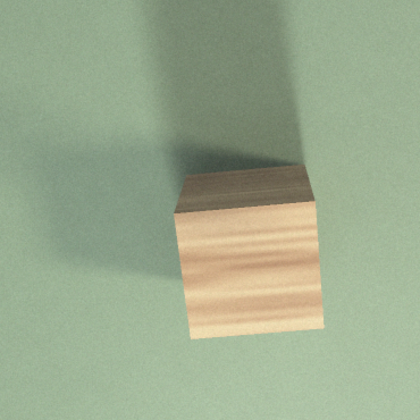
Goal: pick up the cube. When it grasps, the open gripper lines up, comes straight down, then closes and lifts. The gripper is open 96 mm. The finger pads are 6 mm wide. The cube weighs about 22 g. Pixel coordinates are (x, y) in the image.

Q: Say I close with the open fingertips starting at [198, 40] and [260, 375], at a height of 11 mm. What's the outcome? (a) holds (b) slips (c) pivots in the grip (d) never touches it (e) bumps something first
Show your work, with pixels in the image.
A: Way in: clear.
The fingers overlap it by 22 mm from their tips.
Width at the pads: 32 mm
Once gripped, the pads press on it about 5° from head-on.
Weight: about 22 g
Center of mass: [251, 246], 4 mm horizontally from the middle of where it's gripped
The pads can hold that.
Answer: a
